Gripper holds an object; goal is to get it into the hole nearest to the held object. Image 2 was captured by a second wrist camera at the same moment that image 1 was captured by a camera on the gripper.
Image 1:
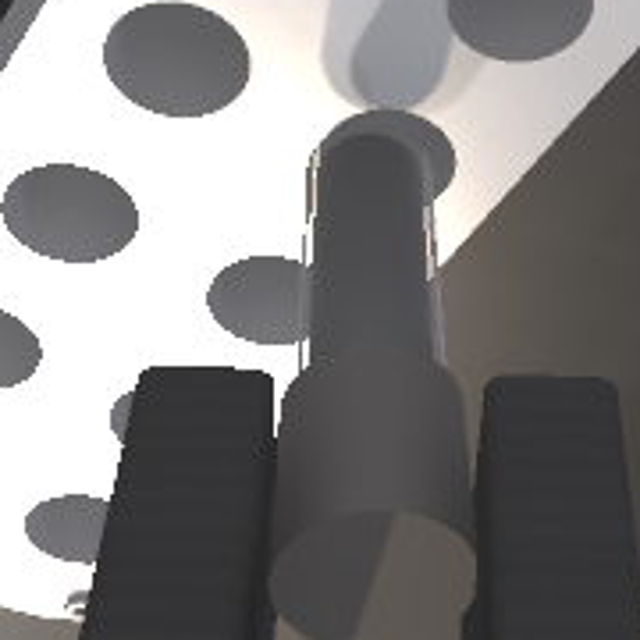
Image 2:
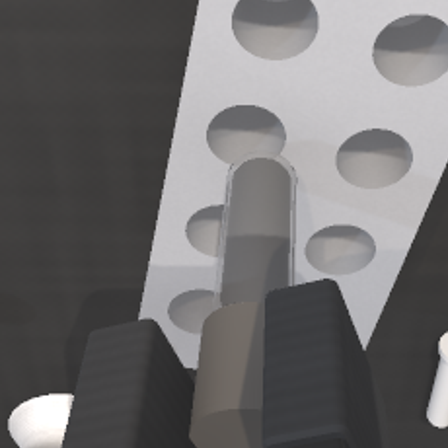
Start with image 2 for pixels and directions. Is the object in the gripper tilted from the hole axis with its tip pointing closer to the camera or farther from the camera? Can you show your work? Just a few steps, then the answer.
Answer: If it were straight, the object would be seen about 40° from end-on
It's seen about 46° from end-on
Its back end leans 46 - 40 = 6° farther from the camera, so its tip points closer to the camera
So: Closer
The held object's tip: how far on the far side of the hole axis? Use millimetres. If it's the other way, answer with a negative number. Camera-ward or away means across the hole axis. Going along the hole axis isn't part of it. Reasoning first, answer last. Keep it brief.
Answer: Image 2: tip at (262, 173), hole at (246, 137)
Image 1: tip at (368, 166), hole at (386, 163)
Let g be the gap along the axis, d the offset away from image 2's camera, and s the offset to the right in image 2
s ≈ 2.9 mm
In image 2 it looks 5.7 mm out along the axis: 0.61 g + 0.79 d - 0.01 s = 5.7
In image 1 it looks 0.4 mm out along the axis: 0.66 g - 0.71 d - 0.26 s = 0.4
Solving: g = 5.2 mm, d = 3.2 mm
So: 3.2
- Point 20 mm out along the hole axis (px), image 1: (378, 322)
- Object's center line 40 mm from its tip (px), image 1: (373, 531)
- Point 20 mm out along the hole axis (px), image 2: (240, 221)
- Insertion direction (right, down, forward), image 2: [-0.03, -0.56, 0.83]
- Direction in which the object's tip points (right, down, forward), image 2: [-0.01, -0.63, 0.78]
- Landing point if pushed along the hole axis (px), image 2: (263, 153)
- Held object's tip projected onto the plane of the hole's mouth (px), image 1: (371, 129)
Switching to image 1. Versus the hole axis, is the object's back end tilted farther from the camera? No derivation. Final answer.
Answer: No
